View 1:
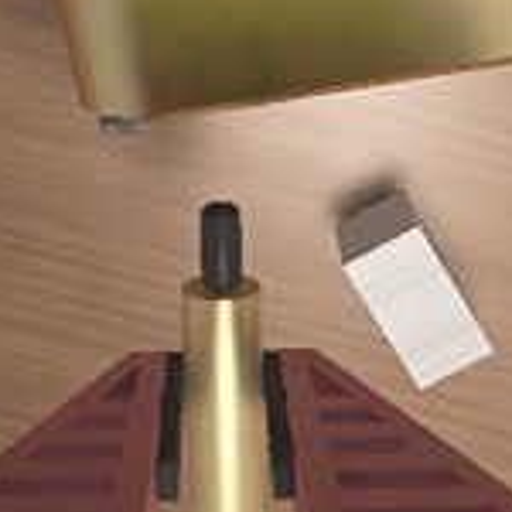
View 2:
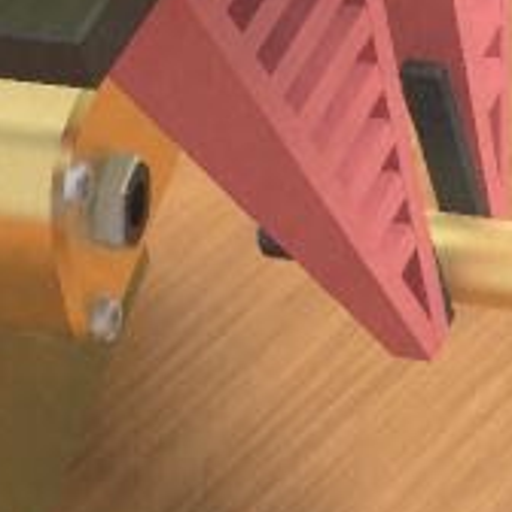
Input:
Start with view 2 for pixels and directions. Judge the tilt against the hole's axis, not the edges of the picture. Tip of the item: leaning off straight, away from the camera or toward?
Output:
Away

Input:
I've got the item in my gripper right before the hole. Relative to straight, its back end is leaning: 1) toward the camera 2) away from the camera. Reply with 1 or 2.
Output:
1

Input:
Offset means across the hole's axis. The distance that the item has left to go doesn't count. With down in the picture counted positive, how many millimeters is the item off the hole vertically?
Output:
1.5 mm

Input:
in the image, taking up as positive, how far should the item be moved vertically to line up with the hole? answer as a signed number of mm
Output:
+1.5 mm

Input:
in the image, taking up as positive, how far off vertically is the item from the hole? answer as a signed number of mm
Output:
-1.5 mm
